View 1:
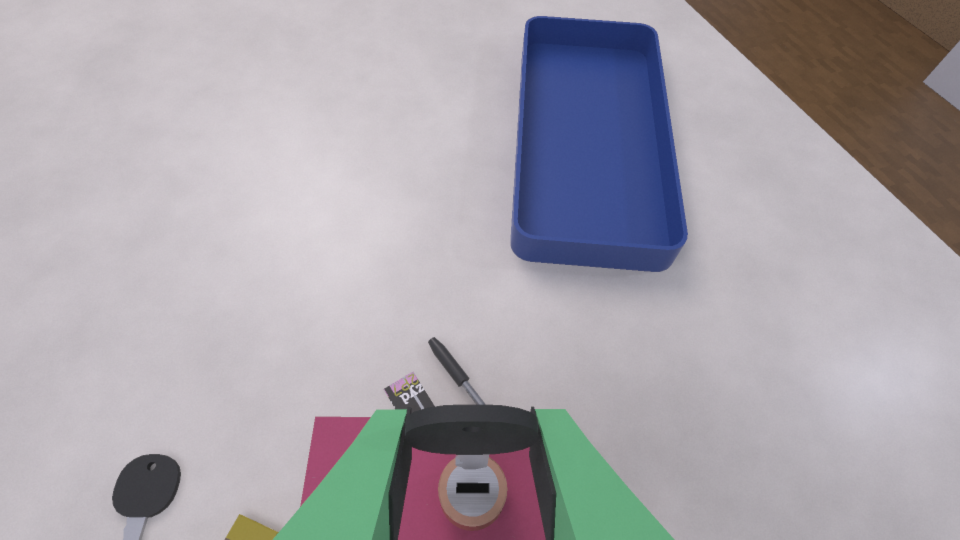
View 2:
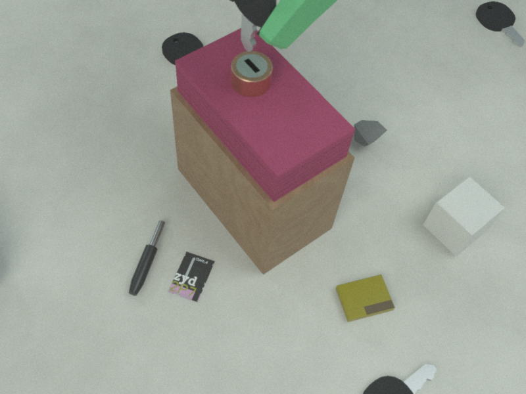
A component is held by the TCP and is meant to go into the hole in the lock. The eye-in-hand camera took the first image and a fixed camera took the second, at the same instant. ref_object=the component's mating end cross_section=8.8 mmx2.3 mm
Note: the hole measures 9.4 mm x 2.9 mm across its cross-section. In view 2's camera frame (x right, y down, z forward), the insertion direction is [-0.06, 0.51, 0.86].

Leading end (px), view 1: (469, 464)
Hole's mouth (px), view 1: (472, 488)
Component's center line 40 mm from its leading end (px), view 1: (472, 422)
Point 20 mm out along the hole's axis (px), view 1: (473, 474)
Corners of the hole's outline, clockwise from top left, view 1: (456, 482), (489, 482), (489, 493), (456, 493)
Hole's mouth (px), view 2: (252, 65)
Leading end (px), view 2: (248, 49)
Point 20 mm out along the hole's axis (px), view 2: (254, 34)
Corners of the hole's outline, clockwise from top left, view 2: (243, 60), (248, 58), (260, 70), (255, 73)
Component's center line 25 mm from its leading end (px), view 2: (250, 6)
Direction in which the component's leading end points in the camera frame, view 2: [-0.06, 0.51, 0.86]
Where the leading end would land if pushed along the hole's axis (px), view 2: (247, 70)
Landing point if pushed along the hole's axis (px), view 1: (469, 475)

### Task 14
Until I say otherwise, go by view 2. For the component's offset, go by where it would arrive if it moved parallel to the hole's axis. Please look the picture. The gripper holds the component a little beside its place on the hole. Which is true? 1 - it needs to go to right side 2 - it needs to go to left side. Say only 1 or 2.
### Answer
1

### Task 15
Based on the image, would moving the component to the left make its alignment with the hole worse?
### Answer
Yes

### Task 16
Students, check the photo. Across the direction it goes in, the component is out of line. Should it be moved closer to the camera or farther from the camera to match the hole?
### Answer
Farther
